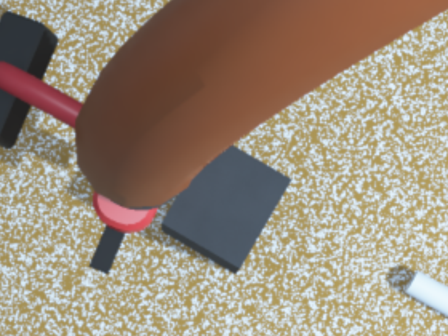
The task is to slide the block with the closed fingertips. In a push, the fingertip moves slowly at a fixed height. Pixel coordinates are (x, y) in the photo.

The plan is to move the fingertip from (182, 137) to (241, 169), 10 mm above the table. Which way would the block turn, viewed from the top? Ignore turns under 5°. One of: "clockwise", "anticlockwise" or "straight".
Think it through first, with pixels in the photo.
In the photo, it goes mostly right.
The center of mass is at (224, 206).
The push's line passes above the center of mass.
Pushing right, above the center of mass, turns it clockwise.
Answer: clockwise
